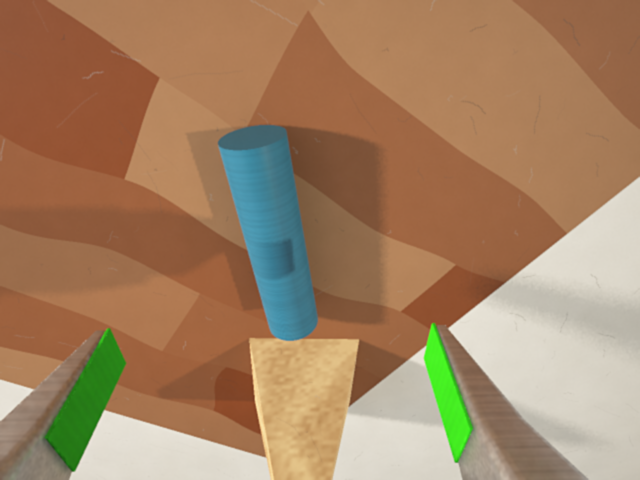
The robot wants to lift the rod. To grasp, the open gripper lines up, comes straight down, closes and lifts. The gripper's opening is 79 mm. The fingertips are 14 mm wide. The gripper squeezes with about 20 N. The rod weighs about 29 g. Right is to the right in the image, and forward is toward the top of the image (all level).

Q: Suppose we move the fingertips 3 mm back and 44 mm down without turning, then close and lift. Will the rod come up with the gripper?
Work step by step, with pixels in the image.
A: Open fingertips: (172, 250) and (393, 248)
Their height above the table: 20 mm
Way in: clear.
The fingers overlap it by 2 mm from their tips.
They meet a corner or a slope.
That's too steep for friction to hold.
Answer: No.

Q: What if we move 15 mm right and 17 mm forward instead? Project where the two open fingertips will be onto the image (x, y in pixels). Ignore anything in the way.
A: (160, 296) and (501, 292)

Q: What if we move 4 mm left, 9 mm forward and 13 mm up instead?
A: (63, 367) and (430, 361)
